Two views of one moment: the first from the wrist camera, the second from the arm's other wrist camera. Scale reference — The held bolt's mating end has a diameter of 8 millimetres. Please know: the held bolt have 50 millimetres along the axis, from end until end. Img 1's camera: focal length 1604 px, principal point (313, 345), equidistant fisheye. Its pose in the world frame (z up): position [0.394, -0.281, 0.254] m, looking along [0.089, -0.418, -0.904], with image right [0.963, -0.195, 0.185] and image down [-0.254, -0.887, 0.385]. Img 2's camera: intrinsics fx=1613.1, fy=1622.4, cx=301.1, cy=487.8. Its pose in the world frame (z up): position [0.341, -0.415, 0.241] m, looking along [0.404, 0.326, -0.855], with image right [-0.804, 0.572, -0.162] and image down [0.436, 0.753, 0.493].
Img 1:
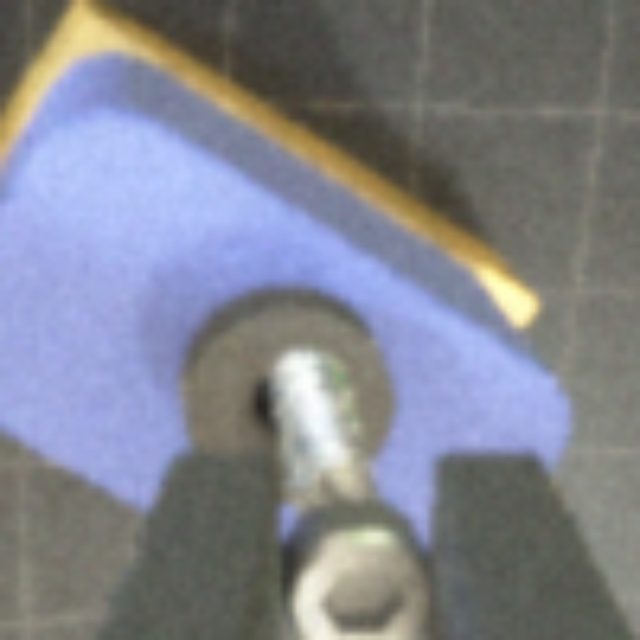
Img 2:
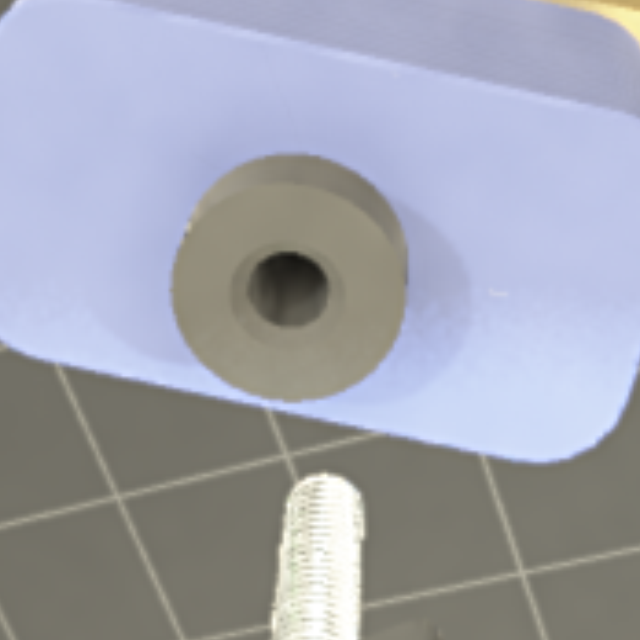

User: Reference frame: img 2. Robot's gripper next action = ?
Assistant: Move the held bolt 7.9 mm left and 11.1 mm towards the camera. Then guide it straight in.
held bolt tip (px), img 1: (307, 381)
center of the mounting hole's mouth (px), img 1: (290, 409)
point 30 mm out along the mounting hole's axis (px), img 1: (319, 515)
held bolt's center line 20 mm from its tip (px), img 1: (325, 455)
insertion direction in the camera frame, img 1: [-0.12, -0.35, 0.93]
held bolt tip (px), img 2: (325, 505)
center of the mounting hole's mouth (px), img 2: (287, 297)
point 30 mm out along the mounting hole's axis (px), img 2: (259, 423)
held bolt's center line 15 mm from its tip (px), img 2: (318, 587)
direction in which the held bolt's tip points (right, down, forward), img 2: [0.05, -0.51, 0.86]
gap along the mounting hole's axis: 24.8 mm
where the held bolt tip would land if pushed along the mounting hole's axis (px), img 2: (340, 395)
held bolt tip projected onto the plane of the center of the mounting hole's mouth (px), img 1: (284, 307)

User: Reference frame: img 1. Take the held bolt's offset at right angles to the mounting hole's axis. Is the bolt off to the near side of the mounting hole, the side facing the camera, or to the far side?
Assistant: near

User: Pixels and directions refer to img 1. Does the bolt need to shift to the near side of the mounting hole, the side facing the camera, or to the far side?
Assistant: far
